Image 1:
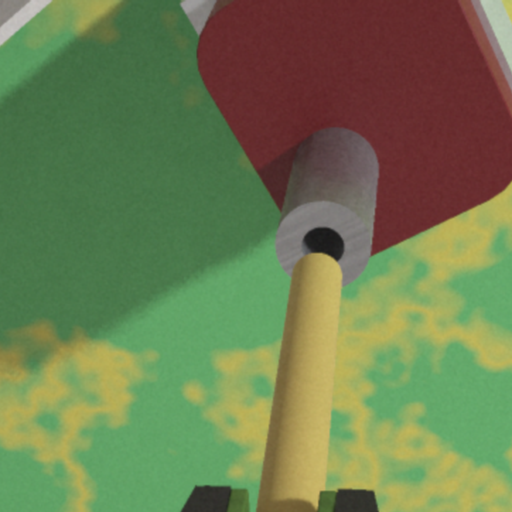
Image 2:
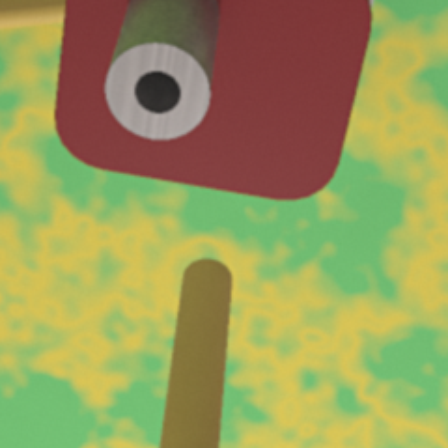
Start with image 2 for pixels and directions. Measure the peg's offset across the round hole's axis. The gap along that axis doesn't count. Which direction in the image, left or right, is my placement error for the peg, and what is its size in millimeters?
Right, 12.3 mm

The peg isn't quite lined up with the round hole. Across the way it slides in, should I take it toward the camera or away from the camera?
toward

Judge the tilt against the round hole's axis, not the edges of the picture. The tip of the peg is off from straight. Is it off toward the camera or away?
toward
